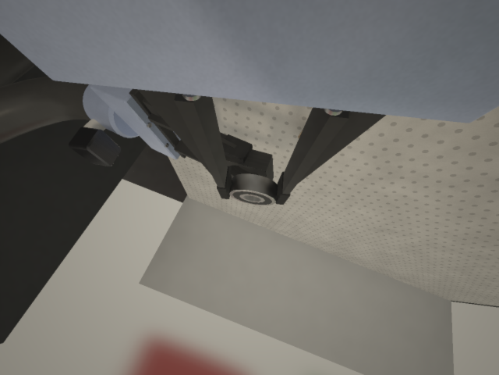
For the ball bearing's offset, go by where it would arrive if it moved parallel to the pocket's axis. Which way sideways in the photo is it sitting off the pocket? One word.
right

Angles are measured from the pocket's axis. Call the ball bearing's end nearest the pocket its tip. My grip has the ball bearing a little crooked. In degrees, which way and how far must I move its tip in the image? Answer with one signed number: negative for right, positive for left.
-10°

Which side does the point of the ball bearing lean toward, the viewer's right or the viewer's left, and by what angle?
The viewer's left, 10°

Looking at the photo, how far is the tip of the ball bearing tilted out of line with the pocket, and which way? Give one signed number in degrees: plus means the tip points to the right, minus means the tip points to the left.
-10°

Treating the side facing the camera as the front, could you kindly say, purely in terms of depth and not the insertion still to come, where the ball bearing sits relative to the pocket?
In front of it

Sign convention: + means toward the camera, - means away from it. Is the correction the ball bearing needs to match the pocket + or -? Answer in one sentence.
The correction is -.

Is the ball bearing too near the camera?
Yes
